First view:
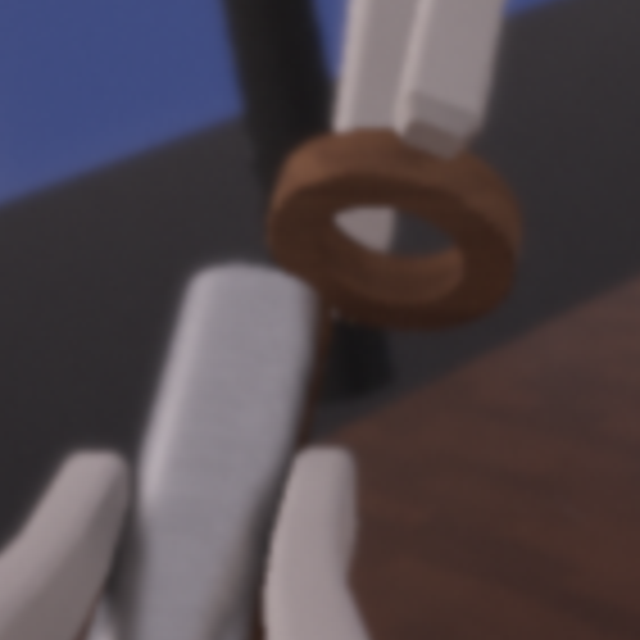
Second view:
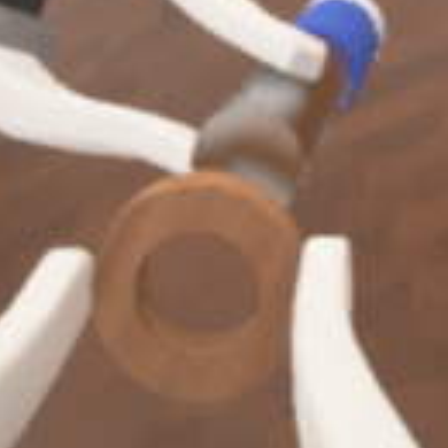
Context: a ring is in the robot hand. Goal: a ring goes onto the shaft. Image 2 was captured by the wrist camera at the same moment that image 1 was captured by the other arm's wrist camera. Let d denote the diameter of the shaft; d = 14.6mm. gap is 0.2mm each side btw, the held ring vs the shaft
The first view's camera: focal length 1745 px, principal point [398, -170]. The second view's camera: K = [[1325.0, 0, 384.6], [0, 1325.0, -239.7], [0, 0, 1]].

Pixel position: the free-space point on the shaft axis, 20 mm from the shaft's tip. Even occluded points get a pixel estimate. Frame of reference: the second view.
[210, 212]

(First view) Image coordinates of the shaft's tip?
[259, 309]

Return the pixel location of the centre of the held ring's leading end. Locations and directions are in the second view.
[206, 274]

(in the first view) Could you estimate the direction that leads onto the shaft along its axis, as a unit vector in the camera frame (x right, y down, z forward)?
[-0.16, 0.67, -0.73]

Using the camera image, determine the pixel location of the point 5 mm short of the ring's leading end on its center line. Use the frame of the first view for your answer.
[398, 217]

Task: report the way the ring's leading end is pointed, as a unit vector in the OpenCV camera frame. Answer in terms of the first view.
[-0.18, 0.62, -0.76]

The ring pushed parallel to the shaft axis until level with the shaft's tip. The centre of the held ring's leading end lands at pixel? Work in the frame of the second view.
[220, 251]

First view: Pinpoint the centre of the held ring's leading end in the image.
[389, 256]

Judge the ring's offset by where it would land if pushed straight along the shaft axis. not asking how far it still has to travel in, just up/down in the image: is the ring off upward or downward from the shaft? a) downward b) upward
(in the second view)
a

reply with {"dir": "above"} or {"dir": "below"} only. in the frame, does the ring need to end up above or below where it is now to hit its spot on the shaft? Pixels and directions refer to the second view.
{"dir": "above"}

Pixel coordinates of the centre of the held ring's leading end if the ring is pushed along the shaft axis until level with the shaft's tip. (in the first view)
[376, 326]

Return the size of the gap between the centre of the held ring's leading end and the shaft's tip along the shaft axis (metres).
0.008

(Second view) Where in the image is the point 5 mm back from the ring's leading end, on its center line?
[198, 290]

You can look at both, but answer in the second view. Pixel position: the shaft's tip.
[246, 164]

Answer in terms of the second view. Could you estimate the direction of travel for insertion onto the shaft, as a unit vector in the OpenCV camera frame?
[0.10, 0.03, 1.00]

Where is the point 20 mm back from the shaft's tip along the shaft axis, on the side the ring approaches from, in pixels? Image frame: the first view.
[299, 146]
